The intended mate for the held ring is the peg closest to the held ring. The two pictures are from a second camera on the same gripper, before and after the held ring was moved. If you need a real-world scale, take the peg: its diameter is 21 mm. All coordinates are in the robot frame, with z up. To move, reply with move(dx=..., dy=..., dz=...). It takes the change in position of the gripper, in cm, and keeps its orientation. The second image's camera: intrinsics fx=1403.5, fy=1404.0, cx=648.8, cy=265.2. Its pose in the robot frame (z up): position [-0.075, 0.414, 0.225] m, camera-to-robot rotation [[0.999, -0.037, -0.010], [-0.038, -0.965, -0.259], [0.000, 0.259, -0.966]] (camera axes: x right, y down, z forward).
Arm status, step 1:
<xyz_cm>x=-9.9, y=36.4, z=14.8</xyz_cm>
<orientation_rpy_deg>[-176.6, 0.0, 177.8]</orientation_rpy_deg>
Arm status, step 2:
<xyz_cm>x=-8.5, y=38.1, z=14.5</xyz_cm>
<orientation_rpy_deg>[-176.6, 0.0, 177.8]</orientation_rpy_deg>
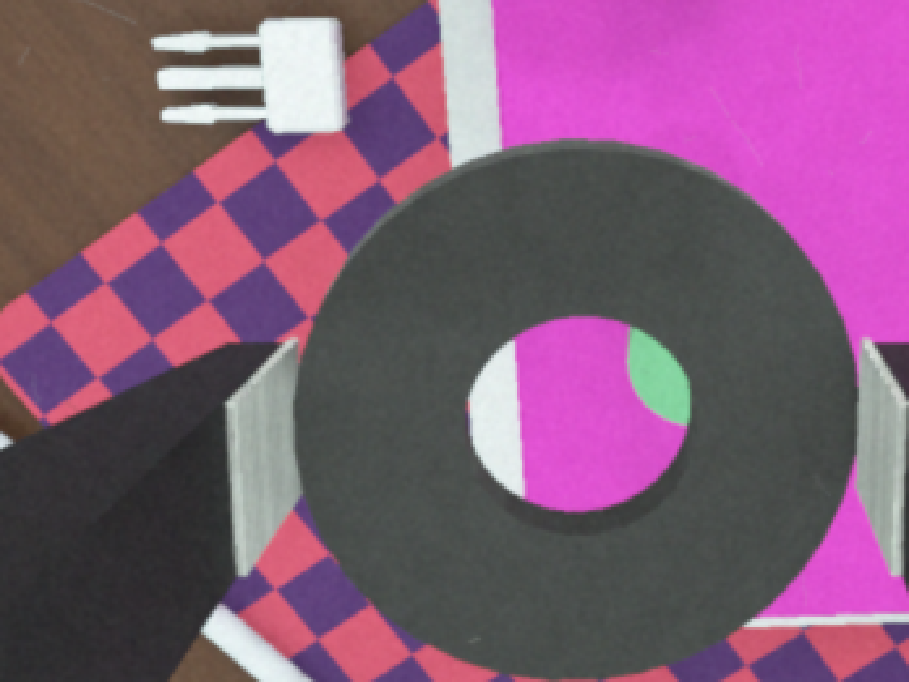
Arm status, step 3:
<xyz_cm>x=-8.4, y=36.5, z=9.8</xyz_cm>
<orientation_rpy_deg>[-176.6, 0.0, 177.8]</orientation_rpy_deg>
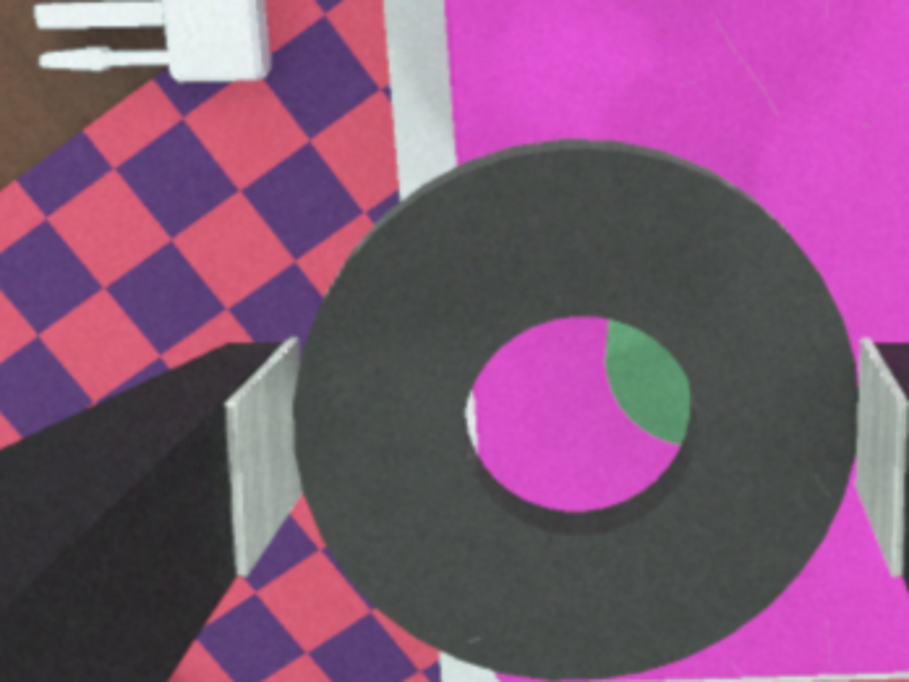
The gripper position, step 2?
x=-8.5, y=38.1, z=14.5
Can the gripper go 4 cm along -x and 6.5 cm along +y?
move(dx=-4.0, dy=6.5, dz=0.0)
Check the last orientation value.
[-176.6, 0.0, 177.8]
